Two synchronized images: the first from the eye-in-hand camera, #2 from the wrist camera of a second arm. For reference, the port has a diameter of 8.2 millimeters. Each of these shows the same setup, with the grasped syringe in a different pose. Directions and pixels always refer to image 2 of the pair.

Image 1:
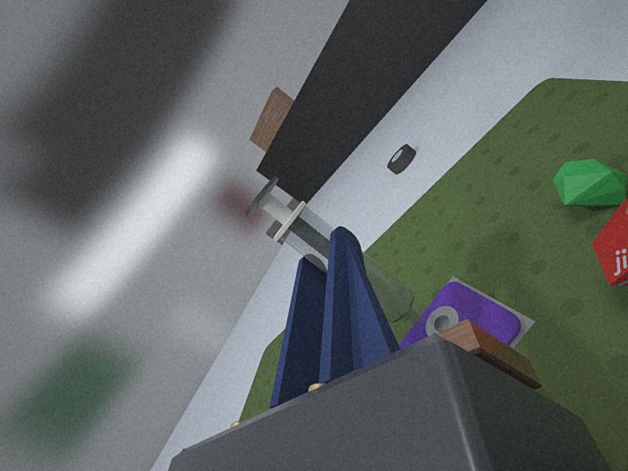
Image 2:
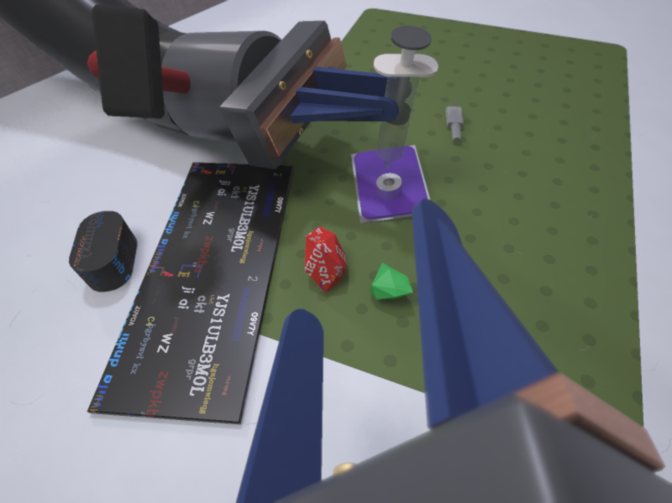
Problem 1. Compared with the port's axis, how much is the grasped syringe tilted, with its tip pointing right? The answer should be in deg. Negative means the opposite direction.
-9.8
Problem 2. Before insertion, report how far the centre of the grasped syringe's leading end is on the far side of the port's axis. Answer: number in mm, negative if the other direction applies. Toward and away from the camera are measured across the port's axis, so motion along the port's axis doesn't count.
5
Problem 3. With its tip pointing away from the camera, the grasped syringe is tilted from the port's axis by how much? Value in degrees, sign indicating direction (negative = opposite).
1.7
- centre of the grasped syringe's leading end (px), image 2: [386, 165]
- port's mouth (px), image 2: [389, 182]
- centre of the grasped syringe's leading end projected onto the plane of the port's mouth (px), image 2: [387, 177]
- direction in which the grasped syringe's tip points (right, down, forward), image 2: [-0.05, 0.56, 0.82]

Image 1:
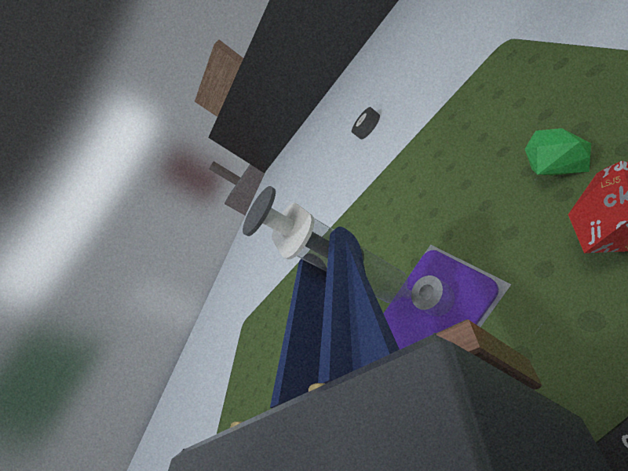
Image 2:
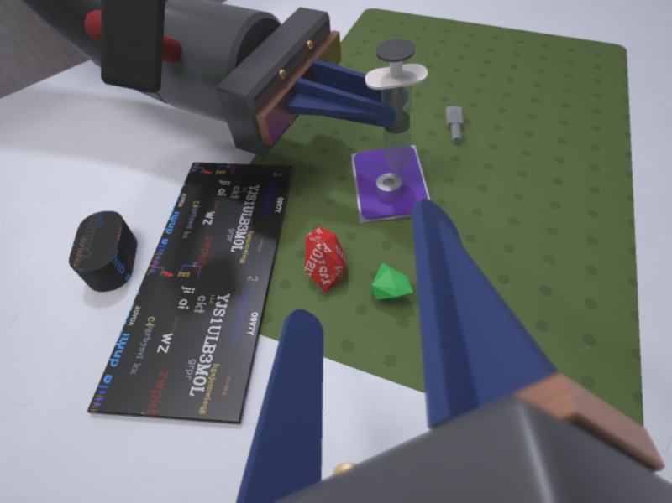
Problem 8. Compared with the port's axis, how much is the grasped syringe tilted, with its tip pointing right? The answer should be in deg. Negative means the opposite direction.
0.0
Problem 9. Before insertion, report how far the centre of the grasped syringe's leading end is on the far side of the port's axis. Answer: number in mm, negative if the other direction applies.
7
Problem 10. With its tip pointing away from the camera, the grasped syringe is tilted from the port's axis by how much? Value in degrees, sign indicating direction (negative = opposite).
0.0
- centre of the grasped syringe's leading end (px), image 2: [398, 173]
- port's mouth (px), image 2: [389, 182]
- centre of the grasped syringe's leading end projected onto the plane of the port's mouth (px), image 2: [398, 174]
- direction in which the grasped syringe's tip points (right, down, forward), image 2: [0.12, 0.59, 0.80]

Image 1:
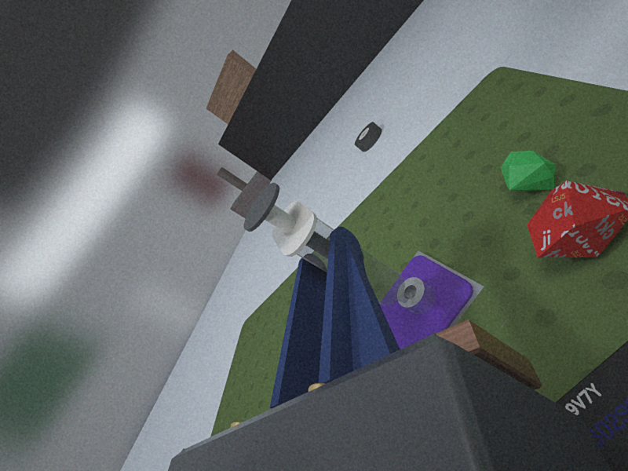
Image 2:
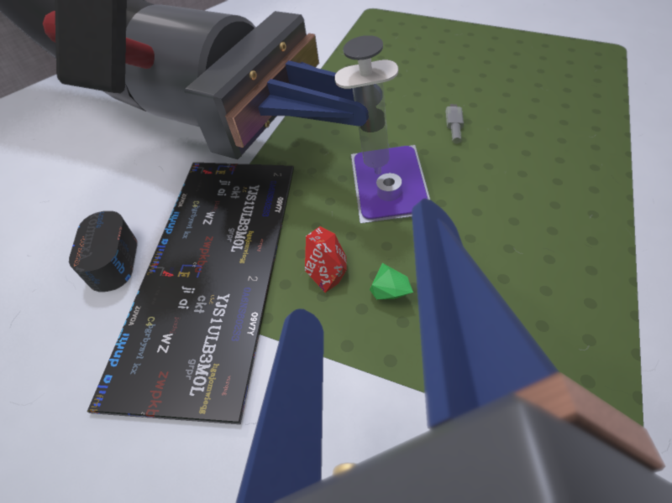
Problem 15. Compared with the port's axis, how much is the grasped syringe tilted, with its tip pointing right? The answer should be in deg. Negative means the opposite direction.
2.0
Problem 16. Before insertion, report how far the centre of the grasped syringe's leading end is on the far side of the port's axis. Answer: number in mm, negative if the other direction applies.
3
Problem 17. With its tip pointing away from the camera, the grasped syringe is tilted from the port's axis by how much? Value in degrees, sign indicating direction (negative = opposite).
0.8
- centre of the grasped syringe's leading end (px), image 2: [378, 172]
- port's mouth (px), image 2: [389, 182]
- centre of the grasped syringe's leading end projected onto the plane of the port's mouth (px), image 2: [378, 179]
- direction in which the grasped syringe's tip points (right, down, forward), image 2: [0.16, 0.57, 0.80]

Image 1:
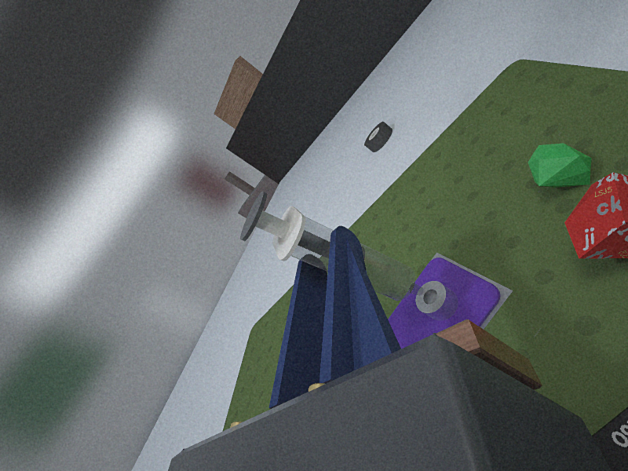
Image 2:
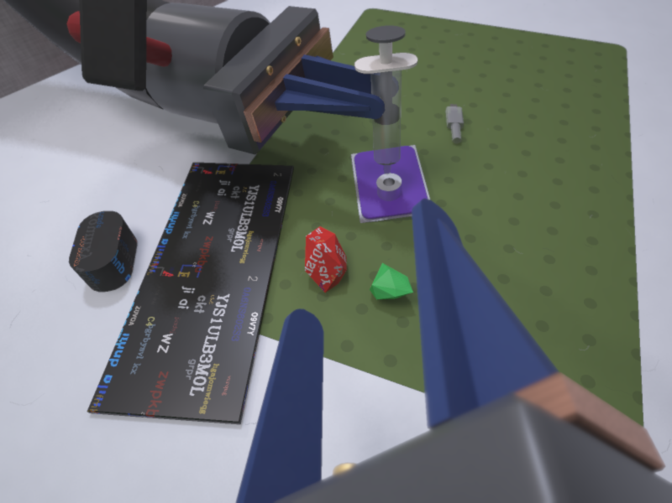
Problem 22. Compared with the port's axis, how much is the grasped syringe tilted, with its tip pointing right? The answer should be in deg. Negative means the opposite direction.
-1.6
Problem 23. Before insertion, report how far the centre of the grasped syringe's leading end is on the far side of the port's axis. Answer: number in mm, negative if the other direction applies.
0
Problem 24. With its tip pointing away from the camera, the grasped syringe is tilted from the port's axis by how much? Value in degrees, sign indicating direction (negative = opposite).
-7.4
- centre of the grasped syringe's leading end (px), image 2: [387, 172]
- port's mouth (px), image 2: [389, 182]
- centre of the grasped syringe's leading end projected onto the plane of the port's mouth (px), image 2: [387, 181]
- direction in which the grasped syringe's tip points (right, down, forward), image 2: [0.09, 0.69, 0.72]

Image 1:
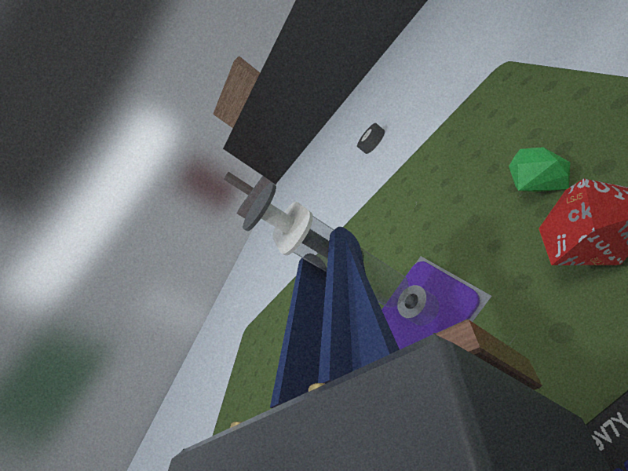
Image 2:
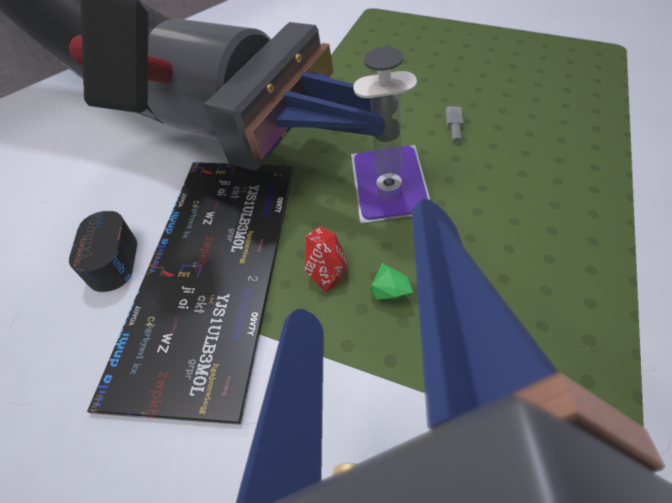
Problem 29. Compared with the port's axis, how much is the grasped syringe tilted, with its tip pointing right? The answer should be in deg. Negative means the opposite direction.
0.0
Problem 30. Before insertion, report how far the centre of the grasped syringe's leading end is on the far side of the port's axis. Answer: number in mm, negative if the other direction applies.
0
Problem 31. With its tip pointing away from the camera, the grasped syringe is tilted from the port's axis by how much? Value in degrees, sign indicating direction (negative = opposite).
0.0
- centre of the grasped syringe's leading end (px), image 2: [388, 180]
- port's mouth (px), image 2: [389, 182]
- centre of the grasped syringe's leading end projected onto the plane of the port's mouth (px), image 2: [389, 182]
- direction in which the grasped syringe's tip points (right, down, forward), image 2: [0.12, 0.59, 0.80]

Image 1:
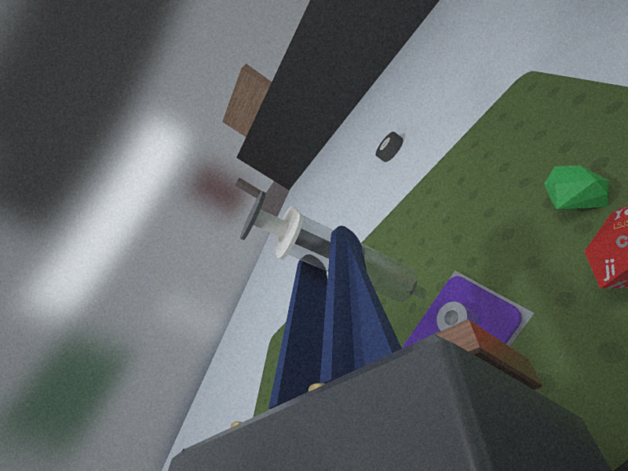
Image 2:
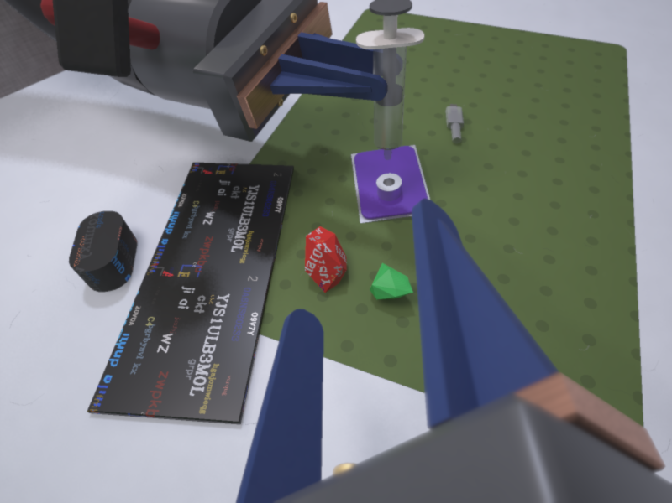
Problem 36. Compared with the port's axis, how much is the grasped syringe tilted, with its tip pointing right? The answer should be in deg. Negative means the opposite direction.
-3.0
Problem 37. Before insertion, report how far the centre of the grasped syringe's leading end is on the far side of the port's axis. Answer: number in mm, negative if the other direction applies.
-4
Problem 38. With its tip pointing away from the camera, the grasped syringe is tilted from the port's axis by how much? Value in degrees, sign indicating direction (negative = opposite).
-5.4
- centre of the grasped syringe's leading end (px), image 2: [387, 158]
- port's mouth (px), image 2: [389, 182]
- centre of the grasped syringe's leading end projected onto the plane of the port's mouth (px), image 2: [388, 185]
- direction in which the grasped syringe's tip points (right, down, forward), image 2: [0.07, 0.66, 0.75]
